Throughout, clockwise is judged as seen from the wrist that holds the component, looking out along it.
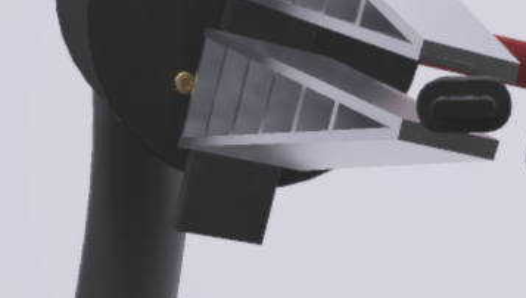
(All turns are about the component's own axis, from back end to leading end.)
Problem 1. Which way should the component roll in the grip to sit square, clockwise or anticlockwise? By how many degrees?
16° anticlockwise
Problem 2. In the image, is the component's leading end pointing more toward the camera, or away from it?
Toward
